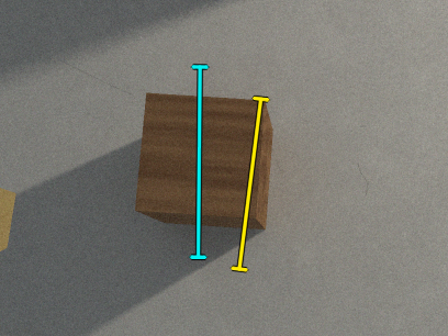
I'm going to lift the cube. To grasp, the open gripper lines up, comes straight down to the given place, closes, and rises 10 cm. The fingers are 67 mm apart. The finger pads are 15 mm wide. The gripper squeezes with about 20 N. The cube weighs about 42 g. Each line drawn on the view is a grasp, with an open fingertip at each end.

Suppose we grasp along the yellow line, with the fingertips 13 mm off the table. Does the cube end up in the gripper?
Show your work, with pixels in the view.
Open fingertips: (239, 269) and (260, 99)
Way in: clear.
The fingers overlap it by 28 mm from their tips.
Width at the pads: 41 mm
Once gripped, the pads press on it head-on.
Weight: about 42 g
Center of mass: (210, 166), 17 mm horizontally from the middle of where it's gripped
The pads can hold that.
Answer: Yes
